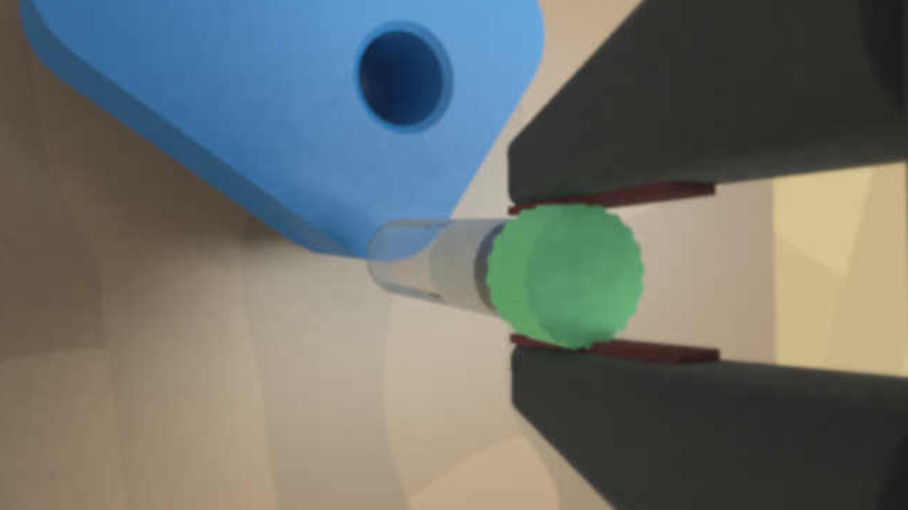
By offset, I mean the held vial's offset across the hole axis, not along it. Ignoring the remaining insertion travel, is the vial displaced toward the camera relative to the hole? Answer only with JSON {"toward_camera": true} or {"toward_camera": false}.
{"toward_camera": true}
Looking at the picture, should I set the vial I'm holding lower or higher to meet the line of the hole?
higher
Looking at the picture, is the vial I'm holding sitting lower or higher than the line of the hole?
lower
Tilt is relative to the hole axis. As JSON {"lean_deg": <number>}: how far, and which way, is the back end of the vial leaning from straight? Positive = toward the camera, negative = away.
{"lean_deg": 3.8}
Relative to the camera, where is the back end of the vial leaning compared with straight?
Toward the camera
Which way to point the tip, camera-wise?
Toward the camera.
